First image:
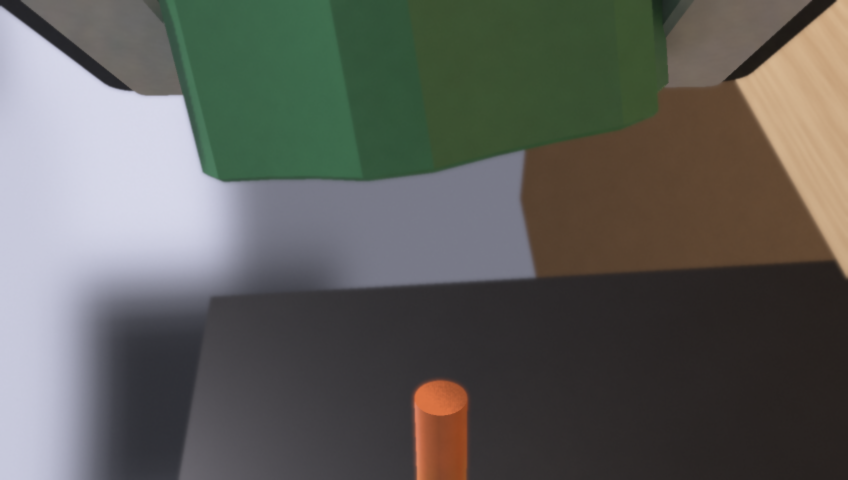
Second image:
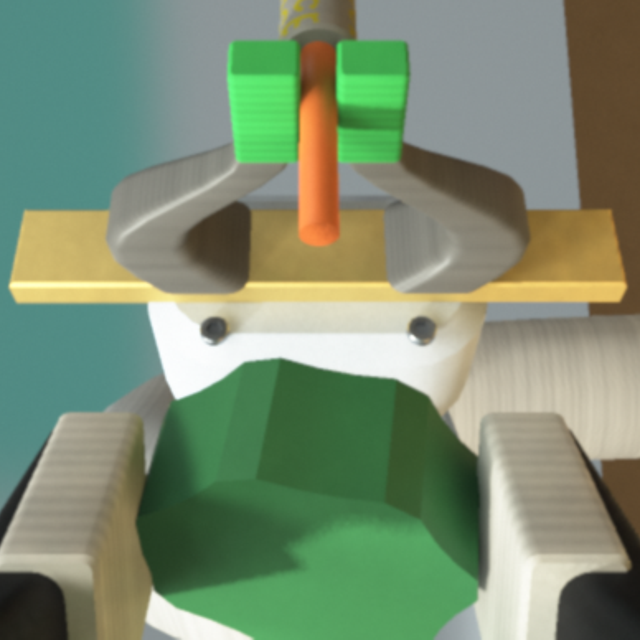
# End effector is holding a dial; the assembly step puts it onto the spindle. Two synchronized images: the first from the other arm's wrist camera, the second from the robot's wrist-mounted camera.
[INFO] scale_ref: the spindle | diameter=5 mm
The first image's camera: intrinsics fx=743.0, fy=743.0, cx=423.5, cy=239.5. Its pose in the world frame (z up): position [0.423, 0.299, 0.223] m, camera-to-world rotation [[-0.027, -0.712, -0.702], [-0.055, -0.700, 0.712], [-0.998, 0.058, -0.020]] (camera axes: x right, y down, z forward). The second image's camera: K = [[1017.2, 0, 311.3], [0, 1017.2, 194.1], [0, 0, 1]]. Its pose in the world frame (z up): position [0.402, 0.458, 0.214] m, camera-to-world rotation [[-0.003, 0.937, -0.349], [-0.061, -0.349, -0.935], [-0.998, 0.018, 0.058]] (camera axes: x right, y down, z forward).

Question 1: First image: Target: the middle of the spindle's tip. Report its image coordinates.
(440,397)

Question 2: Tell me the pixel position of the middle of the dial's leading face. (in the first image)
(435,123)

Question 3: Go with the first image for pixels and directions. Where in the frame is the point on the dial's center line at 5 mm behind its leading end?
(425,55)

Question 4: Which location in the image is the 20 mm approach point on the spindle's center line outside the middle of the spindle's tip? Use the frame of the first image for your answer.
(438,207)

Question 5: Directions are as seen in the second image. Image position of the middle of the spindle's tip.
(319,234)

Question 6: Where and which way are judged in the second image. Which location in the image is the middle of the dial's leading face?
(319,457)

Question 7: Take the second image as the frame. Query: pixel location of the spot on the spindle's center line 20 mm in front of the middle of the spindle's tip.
(320,381)

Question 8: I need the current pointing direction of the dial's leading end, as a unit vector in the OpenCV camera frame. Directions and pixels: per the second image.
[0.14, -0.67, 0.73]

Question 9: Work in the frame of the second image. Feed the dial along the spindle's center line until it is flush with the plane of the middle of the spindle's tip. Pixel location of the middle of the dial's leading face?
(318,243)

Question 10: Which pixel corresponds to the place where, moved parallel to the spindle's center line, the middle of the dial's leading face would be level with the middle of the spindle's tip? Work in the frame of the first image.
(439,411)

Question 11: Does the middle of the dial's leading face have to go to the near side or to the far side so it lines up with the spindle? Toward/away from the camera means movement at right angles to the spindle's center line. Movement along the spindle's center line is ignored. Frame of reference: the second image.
Near side

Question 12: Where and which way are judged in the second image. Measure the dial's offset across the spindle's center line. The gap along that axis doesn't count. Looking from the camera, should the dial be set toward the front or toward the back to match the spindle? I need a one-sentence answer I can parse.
It should be set toward the front.

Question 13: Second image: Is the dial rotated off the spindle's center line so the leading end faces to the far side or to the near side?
Far side

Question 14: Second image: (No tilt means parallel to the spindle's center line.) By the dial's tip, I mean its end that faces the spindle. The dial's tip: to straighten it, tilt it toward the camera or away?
Toward, by 11°.

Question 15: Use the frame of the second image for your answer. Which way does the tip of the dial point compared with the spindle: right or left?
Right

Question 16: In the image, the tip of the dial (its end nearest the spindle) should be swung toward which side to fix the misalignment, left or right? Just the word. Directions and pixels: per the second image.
left

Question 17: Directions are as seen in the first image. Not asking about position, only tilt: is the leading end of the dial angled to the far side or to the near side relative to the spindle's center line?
Near side

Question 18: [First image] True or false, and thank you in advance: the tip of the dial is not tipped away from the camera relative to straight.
True
